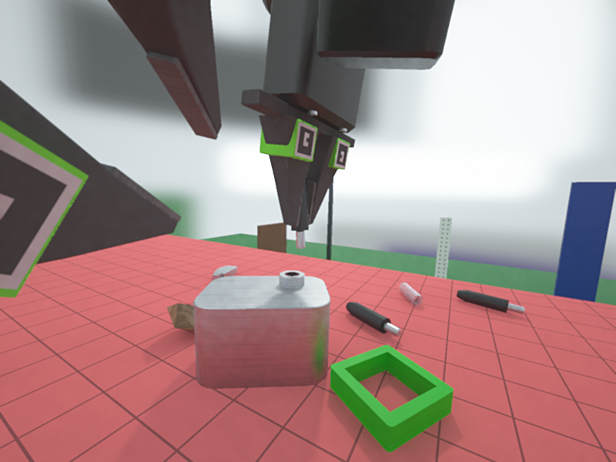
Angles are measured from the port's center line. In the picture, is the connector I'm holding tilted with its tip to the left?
No

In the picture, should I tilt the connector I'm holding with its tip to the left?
Yes

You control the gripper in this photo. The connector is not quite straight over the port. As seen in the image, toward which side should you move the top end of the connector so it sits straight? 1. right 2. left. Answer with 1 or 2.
1

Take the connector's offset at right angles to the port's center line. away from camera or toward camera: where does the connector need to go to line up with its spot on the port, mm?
toward camera, 12 mm

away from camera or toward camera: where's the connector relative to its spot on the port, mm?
away from camera, 12 mm

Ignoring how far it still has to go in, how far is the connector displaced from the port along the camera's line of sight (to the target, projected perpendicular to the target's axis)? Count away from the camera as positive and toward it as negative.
+12 mm

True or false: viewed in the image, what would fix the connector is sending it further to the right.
False

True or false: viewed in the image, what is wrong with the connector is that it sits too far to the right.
True
